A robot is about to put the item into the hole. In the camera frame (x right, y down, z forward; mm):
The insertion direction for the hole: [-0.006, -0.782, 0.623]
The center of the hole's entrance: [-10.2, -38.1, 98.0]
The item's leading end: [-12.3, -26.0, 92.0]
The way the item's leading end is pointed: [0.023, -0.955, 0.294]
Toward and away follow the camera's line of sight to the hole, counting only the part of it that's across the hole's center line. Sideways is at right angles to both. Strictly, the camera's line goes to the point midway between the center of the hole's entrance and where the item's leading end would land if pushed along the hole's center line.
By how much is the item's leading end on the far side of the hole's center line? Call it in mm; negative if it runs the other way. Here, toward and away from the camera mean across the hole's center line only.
3
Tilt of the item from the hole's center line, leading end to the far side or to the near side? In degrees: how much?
21.4 degrees to the near side
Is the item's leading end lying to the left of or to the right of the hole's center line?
Left
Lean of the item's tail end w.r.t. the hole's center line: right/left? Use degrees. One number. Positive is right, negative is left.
2.4
